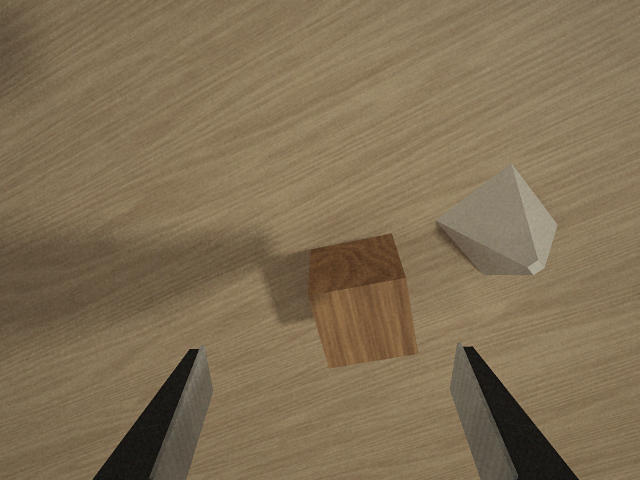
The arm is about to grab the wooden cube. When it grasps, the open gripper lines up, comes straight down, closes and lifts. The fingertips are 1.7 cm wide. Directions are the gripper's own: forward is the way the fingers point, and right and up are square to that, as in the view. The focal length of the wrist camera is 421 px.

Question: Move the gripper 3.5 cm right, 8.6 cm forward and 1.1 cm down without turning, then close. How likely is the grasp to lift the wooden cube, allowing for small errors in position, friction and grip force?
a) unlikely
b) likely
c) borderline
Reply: a

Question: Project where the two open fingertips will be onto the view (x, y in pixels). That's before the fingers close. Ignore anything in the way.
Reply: (332, 253) and (476, 251)
